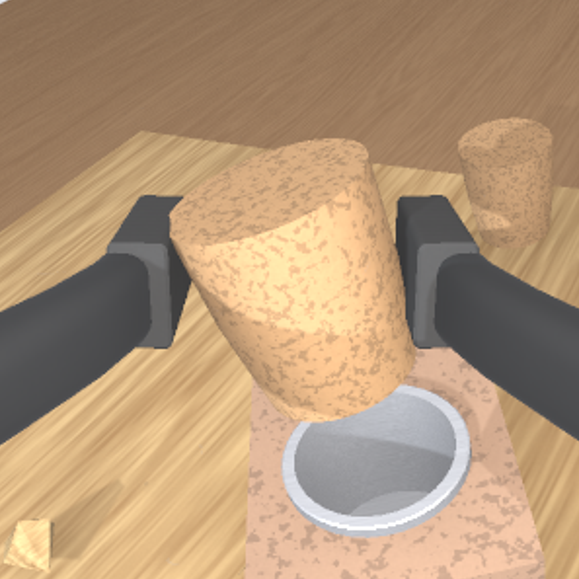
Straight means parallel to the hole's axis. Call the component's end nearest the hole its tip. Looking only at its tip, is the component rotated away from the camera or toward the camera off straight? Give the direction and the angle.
Toward the camera, 9°
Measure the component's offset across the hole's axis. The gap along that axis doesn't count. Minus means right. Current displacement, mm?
1.8 mm
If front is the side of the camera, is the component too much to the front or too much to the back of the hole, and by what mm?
Too much to the front, 2.4 mm.
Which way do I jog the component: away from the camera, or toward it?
away
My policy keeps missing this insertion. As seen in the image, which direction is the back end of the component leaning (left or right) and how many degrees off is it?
Left, 6 degrees
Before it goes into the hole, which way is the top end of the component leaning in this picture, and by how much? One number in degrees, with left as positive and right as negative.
6°
